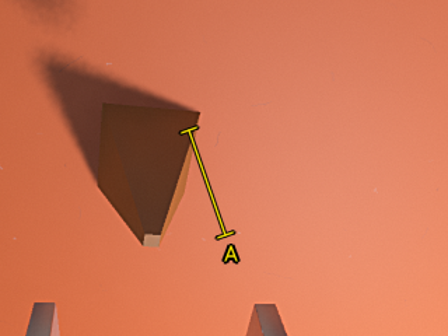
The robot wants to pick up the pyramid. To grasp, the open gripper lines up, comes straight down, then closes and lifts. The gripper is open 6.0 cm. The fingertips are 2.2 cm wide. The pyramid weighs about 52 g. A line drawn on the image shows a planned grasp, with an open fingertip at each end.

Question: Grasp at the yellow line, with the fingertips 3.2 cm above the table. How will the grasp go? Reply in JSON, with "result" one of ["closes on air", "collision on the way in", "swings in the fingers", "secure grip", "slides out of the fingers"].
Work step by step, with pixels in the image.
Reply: Open fingertips: (188, 130) and (225, 235)
Way in: clear.
The fingers overlap it by 1.2 cm from their tips.
They meet a corner or a slope.
That's too steep for friction to hold.
Answer: {"result": "slides out of the fingers"}
